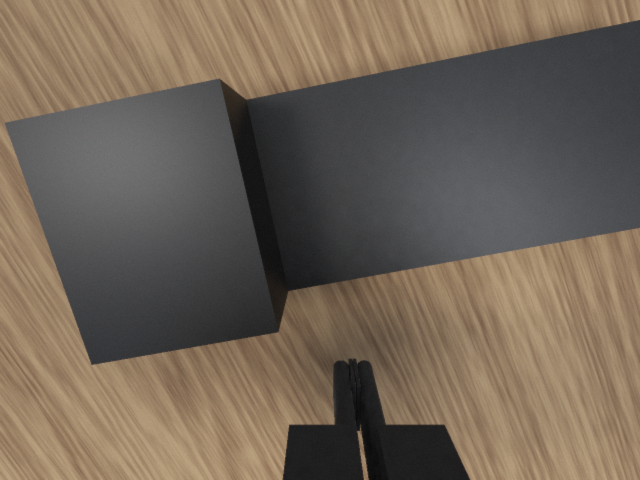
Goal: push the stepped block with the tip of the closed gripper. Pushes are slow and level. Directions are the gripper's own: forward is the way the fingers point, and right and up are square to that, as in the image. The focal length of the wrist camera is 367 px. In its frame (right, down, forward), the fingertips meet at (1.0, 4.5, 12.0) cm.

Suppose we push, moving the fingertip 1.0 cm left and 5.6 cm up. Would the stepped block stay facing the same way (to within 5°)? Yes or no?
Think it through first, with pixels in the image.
The push goes from (351, 378) to (321, 208).
In the image, it goes mostly up.
The center of mass is at (314, 192).
The push's line passes through the center of mass.
Pushing up, through the center of mass, slides it with almost no turn.
Answer: Yes
